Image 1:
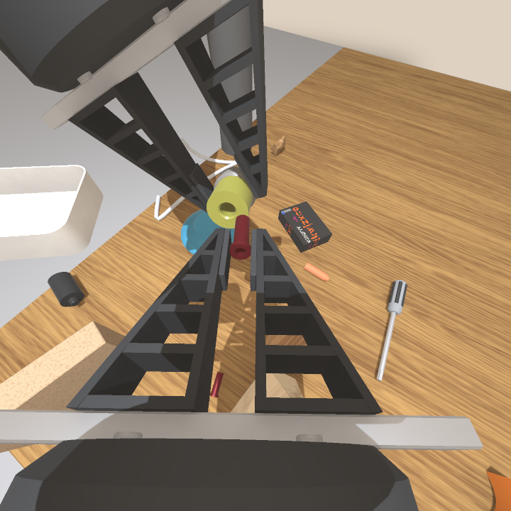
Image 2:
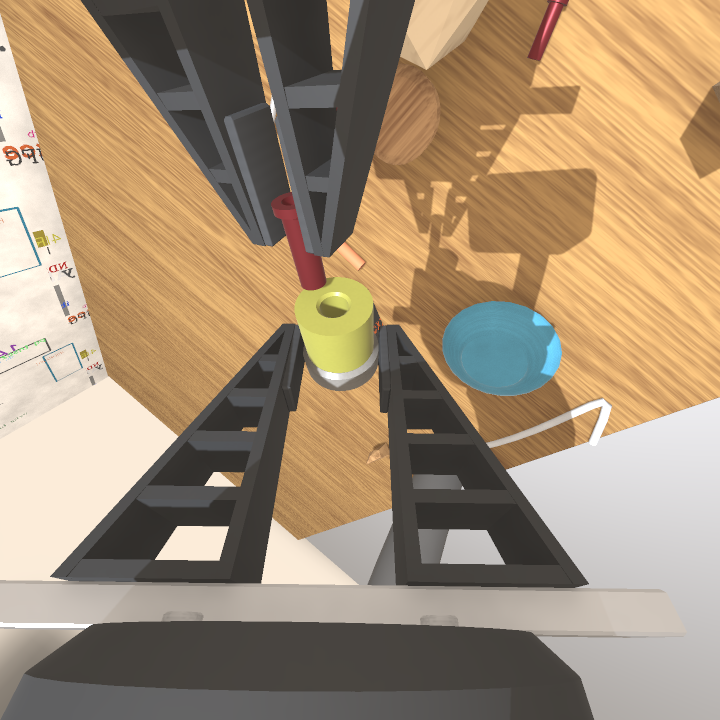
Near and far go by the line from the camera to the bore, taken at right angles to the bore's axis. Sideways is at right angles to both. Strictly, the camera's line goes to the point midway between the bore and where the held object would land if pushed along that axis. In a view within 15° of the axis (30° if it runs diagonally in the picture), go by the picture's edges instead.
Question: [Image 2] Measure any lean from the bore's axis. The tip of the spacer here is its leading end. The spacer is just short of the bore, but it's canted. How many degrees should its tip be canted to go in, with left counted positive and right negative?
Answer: +2°

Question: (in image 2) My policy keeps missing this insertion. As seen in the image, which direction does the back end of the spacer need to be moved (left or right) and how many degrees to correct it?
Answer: Right, 2 degrees

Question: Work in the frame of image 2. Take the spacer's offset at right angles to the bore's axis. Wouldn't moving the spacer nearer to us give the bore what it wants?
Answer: Yes

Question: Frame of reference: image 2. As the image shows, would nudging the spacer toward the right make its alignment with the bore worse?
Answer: No

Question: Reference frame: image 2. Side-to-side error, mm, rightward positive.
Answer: -4.1 mm

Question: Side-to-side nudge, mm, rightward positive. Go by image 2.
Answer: 4.1 mm

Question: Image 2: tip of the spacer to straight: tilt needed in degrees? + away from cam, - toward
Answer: +8°

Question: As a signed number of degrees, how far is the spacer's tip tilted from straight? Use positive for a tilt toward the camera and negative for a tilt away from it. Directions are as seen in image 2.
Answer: +8°

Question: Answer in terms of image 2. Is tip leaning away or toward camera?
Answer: toward
